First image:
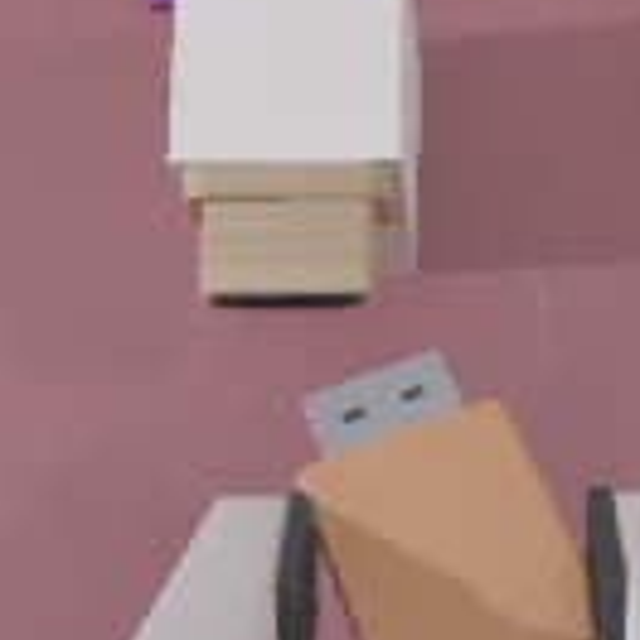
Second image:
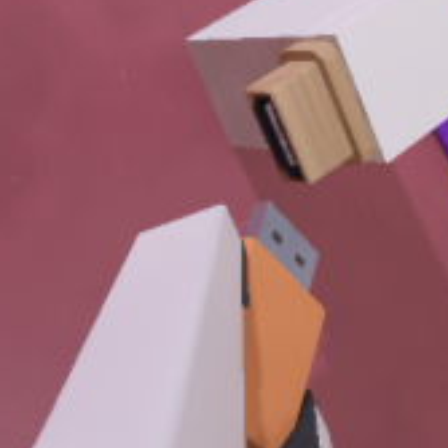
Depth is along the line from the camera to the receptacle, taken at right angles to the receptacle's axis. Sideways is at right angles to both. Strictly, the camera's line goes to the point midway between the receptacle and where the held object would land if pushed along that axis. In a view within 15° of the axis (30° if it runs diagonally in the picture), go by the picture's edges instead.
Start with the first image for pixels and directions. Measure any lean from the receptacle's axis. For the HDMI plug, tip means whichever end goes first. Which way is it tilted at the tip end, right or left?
left

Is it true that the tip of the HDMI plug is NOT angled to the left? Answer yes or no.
no

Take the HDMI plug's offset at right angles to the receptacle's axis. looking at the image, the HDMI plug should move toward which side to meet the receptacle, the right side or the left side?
the left side

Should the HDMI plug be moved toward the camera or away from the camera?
away from the camera

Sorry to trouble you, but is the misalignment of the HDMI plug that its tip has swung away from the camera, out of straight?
Yes
